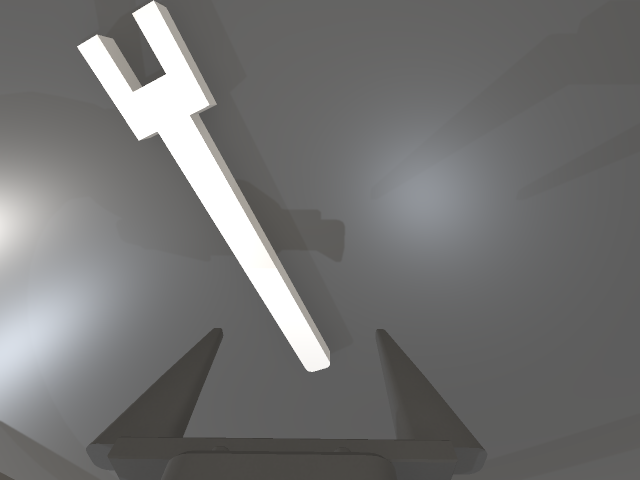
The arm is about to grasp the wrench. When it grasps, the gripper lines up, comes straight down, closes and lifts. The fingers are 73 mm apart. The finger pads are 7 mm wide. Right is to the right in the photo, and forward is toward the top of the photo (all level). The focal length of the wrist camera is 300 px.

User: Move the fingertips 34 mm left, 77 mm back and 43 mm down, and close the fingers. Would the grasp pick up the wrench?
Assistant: No.
